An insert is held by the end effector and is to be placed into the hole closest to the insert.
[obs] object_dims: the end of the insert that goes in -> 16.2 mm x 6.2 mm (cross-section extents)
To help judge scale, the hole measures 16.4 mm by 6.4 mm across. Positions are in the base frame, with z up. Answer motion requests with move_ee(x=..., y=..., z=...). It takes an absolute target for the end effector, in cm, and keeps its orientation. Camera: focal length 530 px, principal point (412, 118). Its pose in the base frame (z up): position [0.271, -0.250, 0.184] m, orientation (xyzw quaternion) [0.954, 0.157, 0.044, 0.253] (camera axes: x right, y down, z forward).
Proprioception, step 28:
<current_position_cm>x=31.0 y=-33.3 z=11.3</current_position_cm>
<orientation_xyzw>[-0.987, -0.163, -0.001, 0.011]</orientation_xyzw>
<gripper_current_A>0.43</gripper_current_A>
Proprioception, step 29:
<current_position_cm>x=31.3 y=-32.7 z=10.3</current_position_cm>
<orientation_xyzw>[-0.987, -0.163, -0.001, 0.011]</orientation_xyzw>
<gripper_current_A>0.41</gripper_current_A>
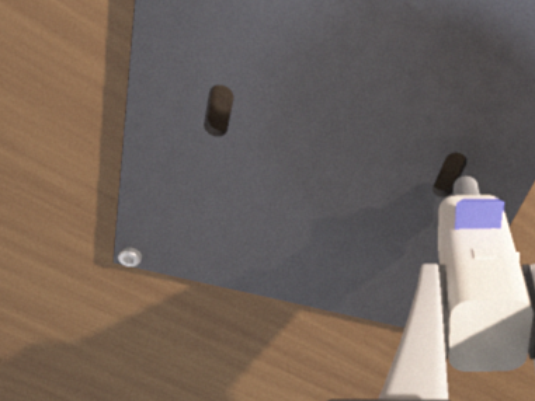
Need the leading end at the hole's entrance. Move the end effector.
move_ee(x=30.9, y=-32.7, z=9.3)

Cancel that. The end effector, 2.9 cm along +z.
move_ee(x=31.3, y=-32.7, z=13.2)

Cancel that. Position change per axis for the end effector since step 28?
x=0.3 y=0.6 z=-1.0
